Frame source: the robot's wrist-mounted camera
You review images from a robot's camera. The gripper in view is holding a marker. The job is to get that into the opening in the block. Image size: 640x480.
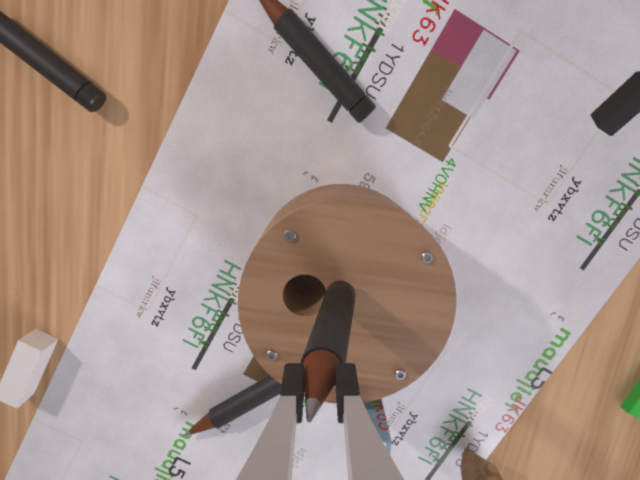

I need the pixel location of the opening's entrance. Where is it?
[304, 295]

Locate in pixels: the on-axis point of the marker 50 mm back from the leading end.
[328, 343]

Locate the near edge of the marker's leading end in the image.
[340, 281]

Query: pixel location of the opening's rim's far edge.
[305, 316]

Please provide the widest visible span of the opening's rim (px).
44 px

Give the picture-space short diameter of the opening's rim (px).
41 px

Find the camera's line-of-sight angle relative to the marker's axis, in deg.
19.9°

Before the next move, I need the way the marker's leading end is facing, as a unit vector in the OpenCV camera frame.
[0.13, -0.21, 0.97]

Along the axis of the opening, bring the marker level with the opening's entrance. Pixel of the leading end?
[340, 290]

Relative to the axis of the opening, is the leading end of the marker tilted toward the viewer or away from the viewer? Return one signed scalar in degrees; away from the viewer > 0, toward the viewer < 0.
1.1

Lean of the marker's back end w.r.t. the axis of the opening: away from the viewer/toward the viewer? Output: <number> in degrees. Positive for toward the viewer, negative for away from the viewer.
1.1

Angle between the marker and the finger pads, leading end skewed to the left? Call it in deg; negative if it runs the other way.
-7.5

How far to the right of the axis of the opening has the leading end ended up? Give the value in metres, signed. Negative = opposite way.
0.0166

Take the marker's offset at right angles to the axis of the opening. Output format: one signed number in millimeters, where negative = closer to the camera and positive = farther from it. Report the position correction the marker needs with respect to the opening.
2.1

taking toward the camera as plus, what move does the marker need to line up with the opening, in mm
-2.1 mm

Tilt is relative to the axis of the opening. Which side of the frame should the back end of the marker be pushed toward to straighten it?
Right
